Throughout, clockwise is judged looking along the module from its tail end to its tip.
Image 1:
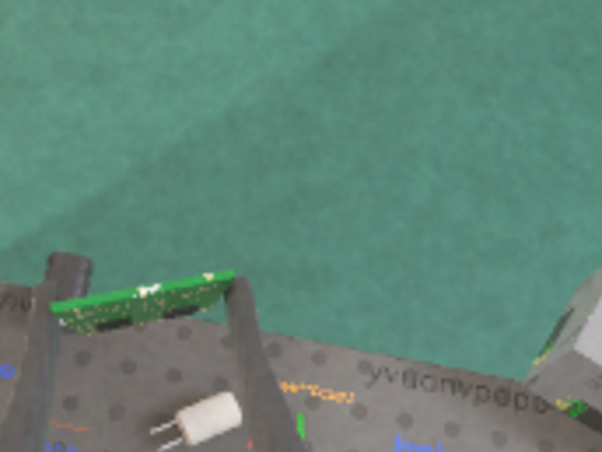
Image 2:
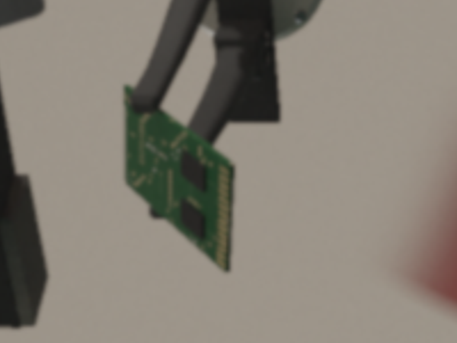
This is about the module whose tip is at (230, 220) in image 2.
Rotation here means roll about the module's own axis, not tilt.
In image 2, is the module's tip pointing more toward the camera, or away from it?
toward
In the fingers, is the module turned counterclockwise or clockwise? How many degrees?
counterclockwise, 9°
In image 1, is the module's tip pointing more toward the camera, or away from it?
away
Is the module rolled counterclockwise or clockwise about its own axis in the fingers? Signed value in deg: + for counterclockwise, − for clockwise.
9
